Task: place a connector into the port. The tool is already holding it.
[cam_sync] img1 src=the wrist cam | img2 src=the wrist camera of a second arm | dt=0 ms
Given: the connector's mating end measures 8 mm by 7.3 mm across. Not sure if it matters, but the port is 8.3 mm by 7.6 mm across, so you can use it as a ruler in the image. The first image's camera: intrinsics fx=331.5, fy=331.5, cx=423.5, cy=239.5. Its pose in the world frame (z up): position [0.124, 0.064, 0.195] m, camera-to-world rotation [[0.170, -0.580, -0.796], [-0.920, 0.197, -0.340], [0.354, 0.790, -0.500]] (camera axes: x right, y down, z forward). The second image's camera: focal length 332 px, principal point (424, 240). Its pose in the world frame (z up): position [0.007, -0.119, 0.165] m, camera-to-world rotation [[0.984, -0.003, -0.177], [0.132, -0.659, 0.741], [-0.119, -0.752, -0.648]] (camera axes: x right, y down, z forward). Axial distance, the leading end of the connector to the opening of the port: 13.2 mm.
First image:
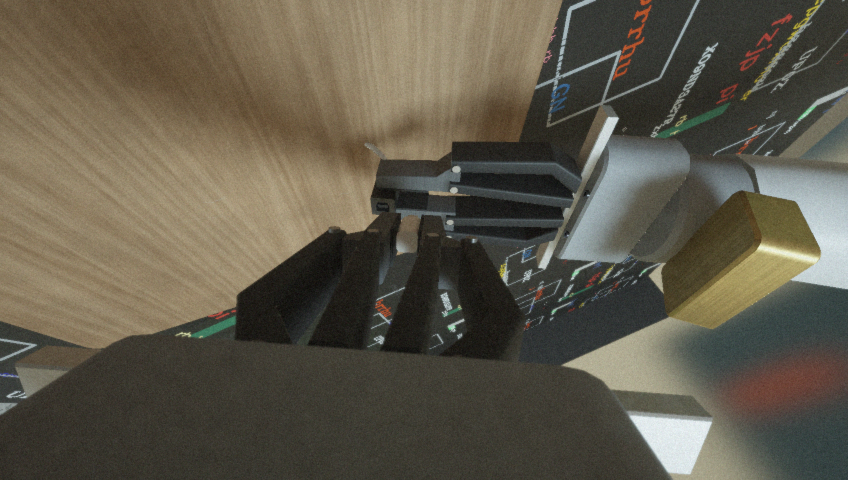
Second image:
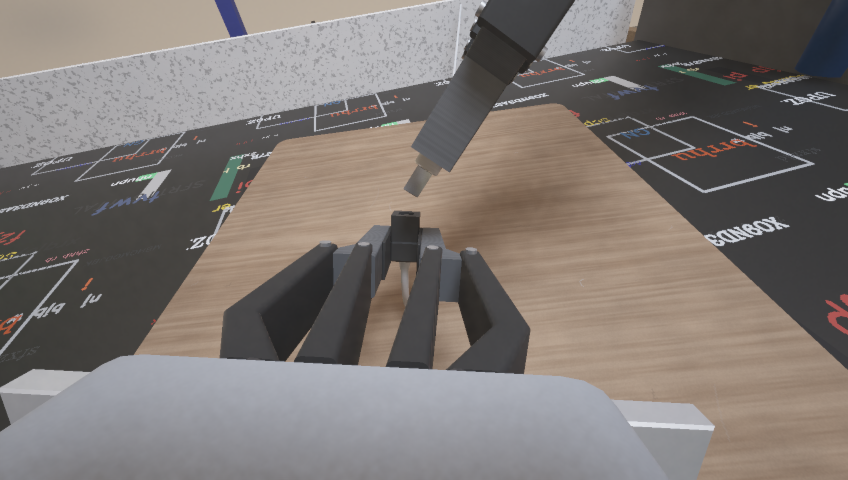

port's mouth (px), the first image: (382, 207)
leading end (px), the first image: (412, 221)
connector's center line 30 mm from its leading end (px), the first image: (408, 236)
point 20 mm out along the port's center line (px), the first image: (377, 230)
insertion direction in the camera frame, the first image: [0.09, -0.74, 0.67]
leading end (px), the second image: (410, 192)
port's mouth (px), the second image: (406, 213)
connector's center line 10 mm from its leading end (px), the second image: (423, 172)
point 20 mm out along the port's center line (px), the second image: (407, 173)
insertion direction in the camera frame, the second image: [-0.05, 0.97, 0.26]
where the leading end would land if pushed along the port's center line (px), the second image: (409, 221)
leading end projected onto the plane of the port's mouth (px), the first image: (415, 206)

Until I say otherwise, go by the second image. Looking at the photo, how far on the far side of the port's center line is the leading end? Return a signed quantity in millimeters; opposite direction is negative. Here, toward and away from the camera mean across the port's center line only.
-20.3

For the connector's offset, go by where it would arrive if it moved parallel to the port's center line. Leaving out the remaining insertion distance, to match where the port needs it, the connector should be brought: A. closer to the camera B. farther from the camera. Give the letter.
B

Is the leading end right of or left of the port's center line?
right

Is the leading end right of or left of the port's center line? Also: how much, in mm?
right, 1.8 mm

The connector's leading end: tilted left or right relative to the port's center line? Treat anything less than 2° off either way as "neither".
left
